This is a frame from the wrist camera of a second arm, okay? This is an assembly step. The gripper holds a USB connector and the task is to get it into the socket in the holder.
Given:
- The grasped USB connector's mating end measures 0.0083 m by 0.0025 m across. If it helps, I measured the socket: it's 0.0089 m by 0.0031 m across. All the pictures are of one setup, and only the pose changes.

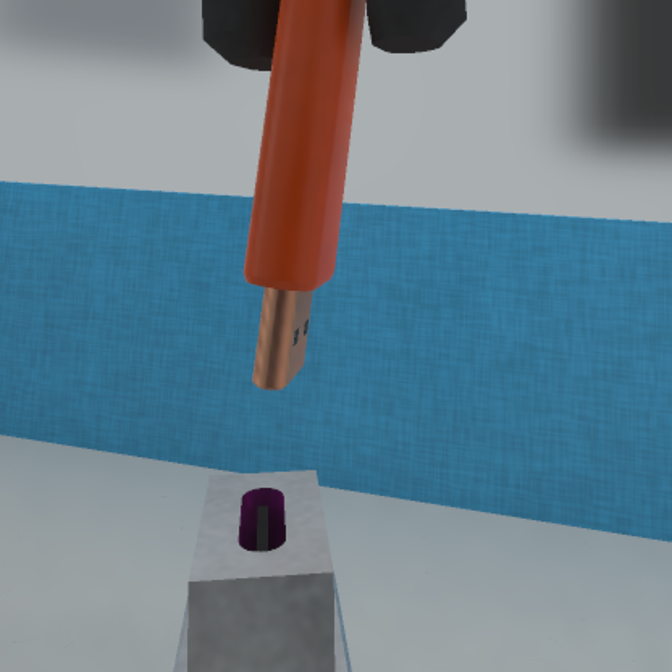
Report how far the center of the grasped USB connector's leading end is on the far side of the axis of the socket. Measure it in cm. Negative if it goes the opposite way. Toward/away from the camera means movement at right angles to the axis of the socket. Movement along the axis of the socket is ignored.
0.26
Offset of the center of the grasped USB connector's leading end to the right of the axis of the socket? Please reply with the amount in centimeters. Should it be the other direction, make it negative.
0.12
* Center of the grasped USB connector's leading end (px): (279, 375)

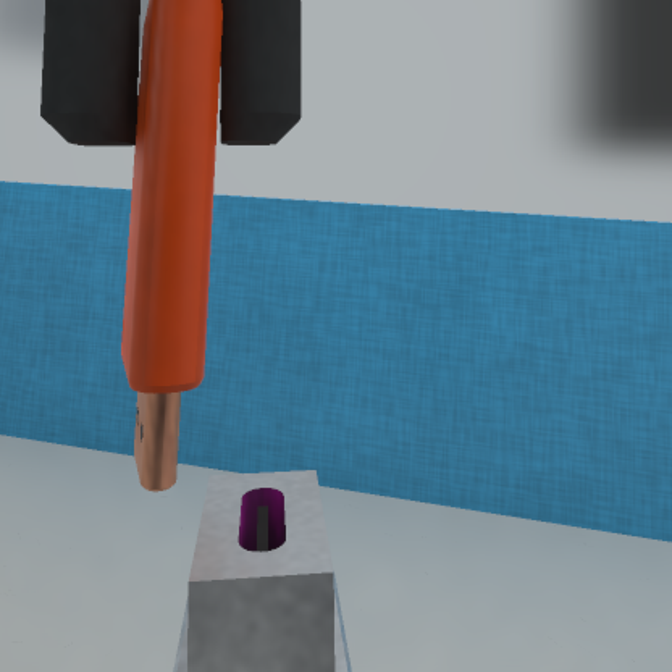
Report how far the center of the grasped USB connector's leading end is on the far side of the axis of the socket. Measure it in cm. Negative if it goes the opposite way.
0.56
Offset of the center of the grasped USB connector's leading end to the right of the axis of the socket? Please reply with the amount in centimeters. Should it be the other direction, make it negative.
-0.77
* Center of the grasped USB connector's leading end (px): (153, 468)

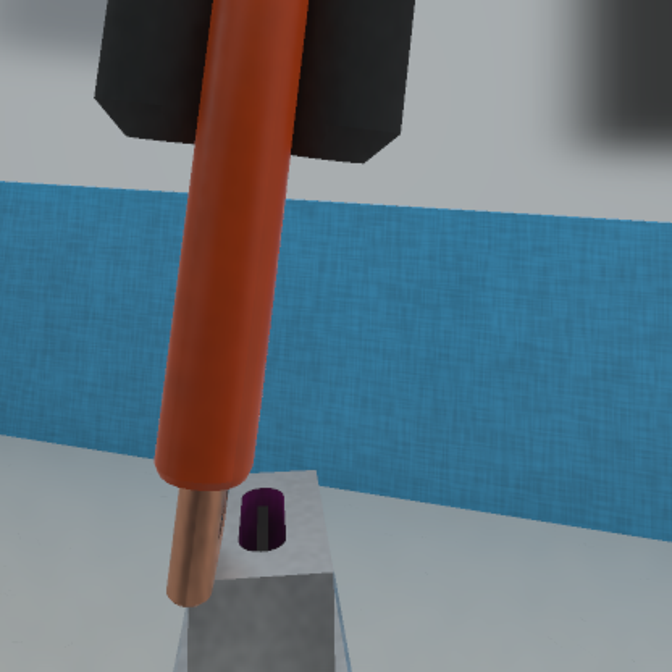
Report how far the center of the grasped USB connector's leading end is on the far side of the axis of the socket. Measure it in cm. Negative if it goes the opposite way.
-0.58
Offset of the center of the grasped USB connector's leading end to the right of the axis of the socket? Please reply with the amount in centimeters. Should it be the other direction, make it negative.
-0.41
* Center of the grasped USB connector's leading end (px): (196, 560)

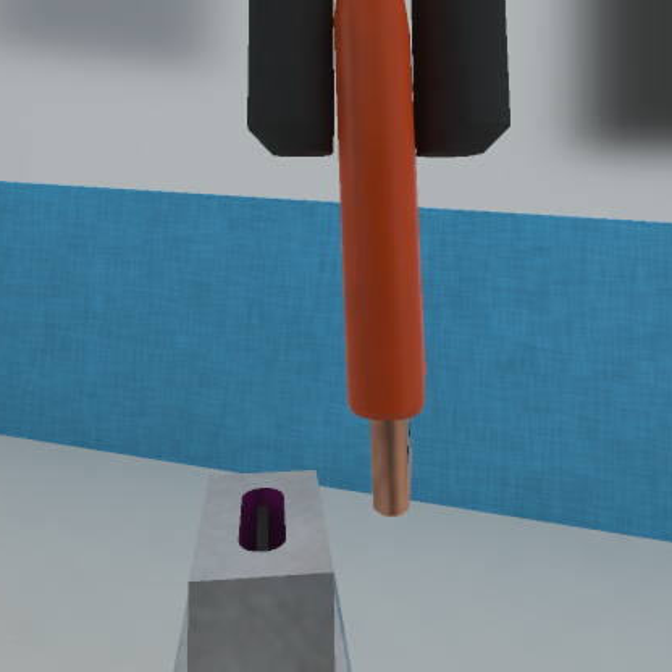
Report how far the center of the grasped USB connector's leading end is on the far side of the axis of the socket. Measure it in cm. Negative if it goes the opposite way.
0.32
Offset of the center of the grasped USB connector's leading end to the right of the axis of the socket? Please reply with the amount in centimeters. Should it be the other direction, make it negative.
0.93
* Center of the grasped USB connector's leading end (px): (393, 488)

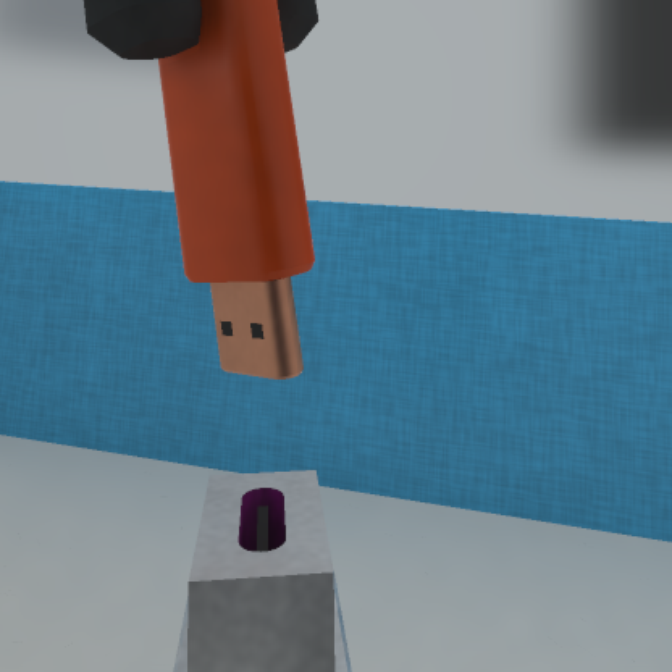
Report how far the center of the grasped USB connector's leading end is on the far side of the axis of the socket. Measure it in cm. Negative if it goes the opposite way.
0.24
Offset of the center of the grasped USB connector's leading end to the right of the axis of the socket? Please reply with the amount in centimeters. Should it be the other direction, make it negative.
-0.01
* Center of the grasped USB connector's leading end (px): (261, 371)
